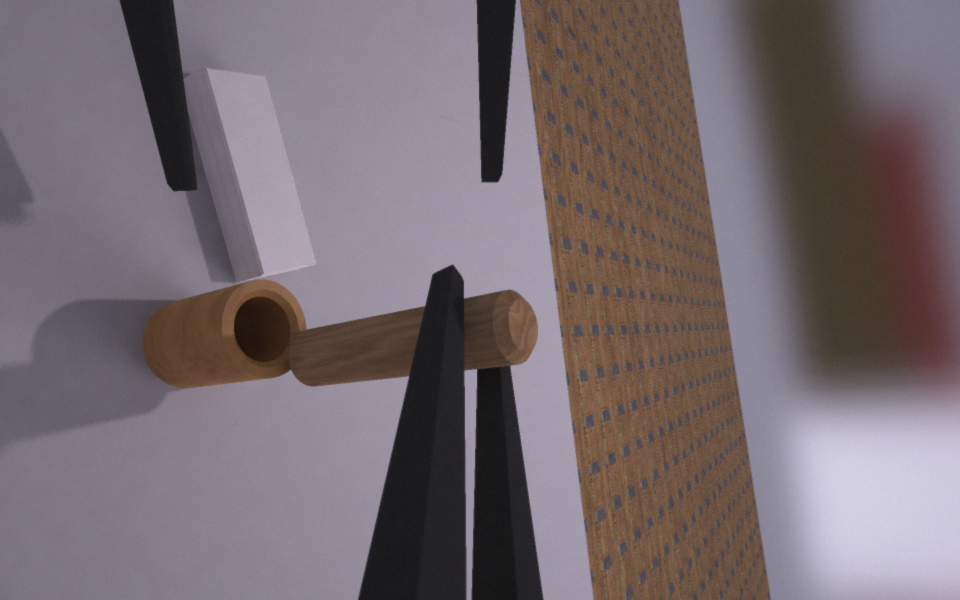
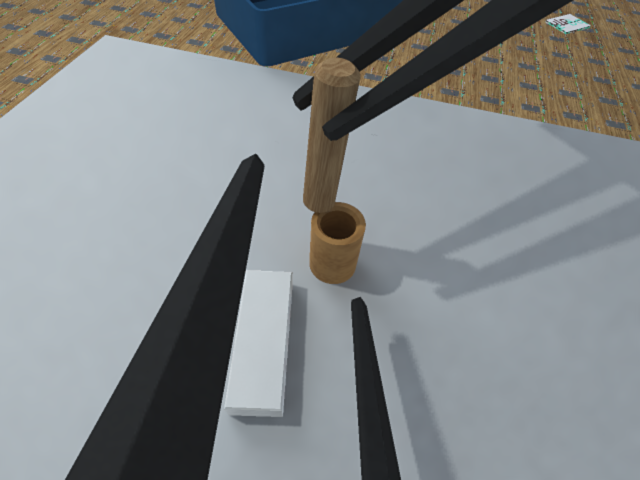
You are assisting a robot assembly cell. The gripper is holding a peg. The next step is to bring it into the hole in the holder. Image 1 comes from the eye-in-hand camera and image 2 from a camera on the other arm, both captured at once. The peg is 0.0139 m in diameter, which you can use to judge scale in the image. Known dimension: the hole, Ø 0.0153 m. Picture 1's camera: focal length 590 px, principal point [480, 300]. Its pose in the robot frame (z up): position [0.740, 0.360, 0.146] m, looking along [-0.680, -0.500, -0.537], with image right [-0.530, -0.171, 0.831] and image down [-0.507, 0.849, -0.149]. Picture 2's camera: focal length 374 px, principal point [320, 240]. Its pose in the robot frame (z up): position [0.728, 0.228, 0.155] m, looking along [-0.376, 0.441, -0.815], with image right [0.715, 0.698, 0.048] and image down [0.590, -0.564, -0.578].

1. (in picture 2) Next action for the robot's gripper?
Swing the peg's back end 3° to the left, pivoting on its leading end. Move the peg 9 mm to the right and 9 mm nearer to the camera. Then push it straight in.
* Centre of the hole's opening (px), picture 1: [267, 328]
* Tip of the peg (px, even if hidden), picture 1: [307, 358]
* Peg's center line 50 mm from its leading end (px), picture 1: [471, 333]
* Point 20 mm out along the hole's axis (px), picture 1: [327, 316]
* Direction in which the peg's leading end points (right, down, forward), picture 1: [-0.80, 0.15, 0.58]
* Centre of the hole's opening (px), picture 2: [338, 222]
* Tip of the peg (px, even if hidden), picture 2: [318, 203]
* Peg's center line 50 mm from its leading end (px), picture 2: [333, 102]
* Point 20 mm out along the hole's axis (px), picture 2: [343, 189]
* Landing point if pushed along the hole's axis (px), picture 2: [318, 203]
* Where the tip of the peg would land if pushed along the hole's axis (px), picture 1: [306, 358]
